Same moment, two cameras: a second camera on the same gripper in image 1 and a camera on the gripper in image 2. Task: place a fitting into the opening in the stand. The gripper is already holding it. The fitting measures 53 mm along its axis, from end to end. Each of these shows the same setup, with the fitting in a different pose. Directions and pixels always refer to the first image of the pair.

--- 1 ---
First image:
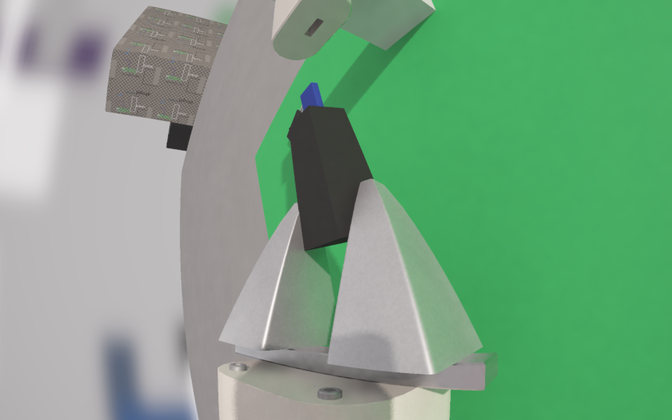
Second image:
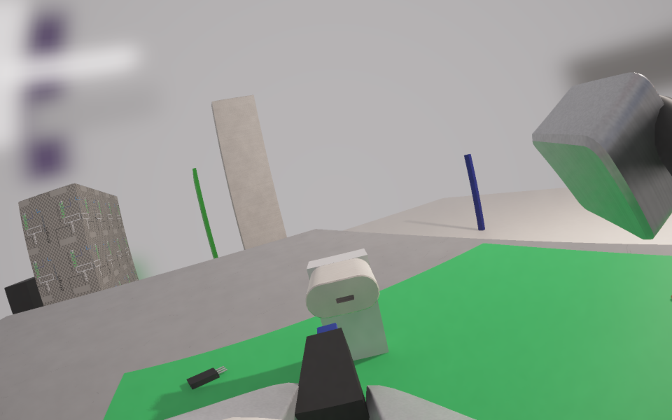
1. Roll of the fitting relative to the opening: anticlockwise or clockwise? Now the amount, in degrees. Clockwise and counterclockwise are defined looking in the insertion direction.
3 degrees anticlockwise
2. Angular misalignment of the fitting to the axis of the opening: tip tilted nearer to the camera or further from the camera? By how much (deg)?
6 degrees nearer
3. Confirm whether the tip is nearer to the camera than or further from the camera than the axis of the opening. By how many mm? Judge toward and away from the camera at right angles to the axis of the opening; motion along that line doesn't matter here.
10.1 mm further
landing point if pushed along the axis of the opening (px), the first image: [307, 47]
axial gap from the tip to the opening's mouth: 21.6 mm

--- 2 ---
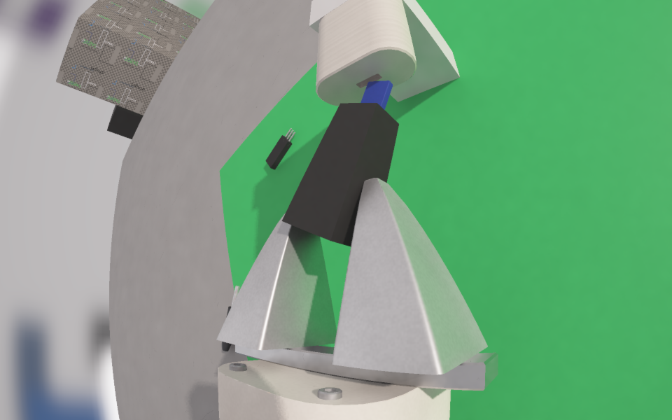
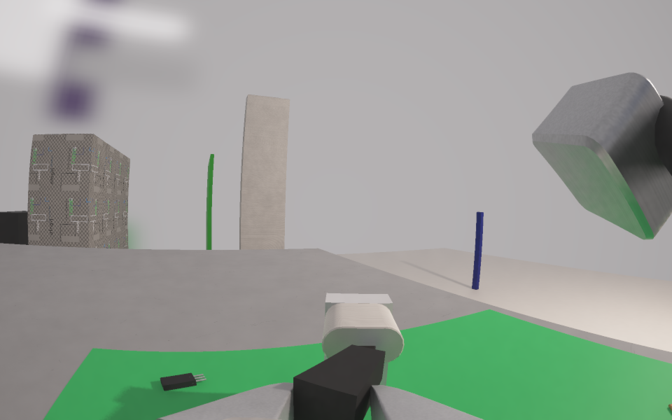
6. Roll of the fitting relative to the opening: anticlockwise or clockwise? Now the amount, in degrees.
2 degrees clockwise
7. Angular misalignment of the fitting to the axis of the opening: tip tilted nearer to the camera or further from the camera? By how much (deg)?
12 degrees nearer
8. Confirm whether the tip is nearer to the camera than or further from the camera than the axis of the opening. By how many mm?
2.0 mm nearer
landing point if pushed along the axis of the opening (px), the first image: [379, 76]
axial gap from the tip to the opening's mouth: 3.0 mm

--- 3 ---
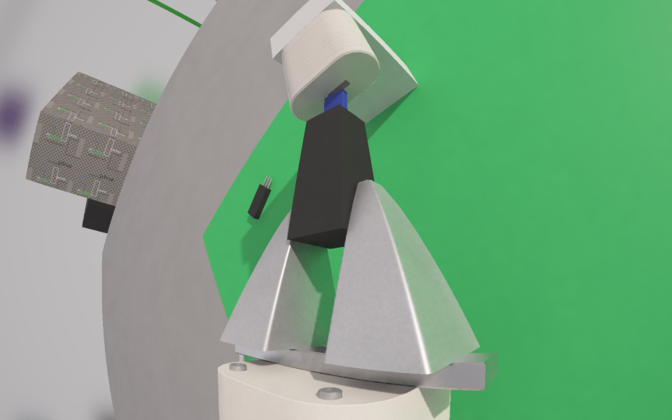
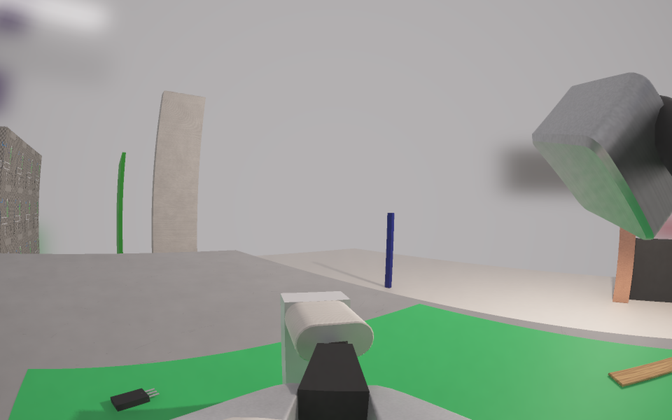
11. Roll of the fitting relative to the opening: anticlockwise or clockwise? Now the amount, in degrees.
0 degrees
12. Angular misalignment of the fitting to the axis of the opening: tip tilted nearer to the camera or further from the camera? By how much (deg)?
8 degrees nearer
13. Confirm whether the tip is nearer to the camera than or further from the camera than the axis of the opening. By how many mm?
0.9 mm further
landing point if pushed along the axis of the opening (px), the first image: [334, 92]
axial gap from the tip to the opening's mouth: 1.4 mm
